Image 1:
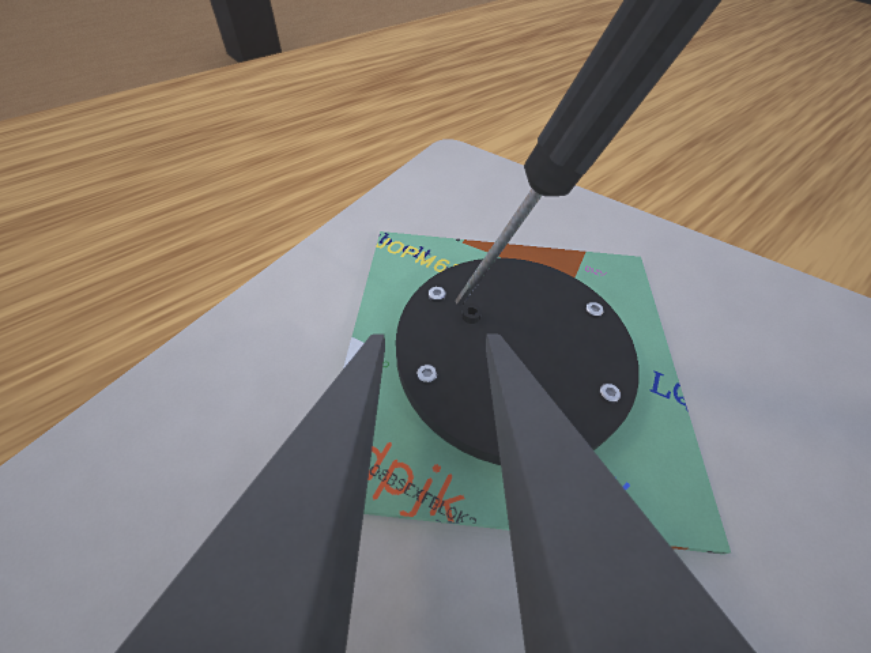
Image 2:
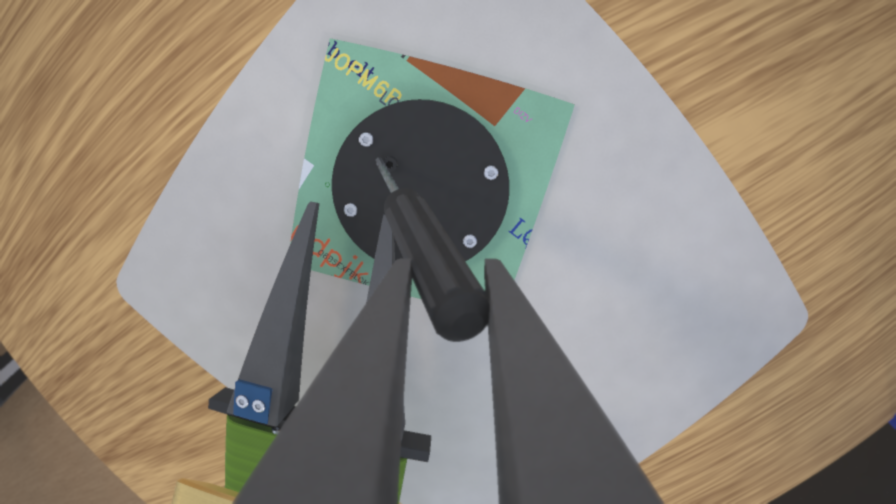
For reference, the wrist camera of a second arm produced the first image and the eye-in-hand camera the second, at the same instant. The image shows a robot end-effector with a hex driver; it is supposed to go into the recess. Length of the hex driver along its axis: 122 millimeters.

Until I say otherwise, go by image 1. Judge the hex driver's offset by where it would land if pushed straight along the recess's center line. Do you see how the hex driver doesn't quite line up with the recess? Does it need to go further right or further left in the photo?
It needs to go further right.

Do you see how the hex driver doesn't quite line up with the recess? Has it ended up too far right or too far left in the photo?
It's ended up too far left.

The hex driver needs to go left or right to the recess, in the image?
Right

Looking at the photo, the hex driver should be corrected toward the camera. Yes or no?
Yes

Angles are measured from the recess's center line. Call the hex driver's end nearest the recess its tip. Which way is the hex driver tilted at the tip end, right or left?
Left
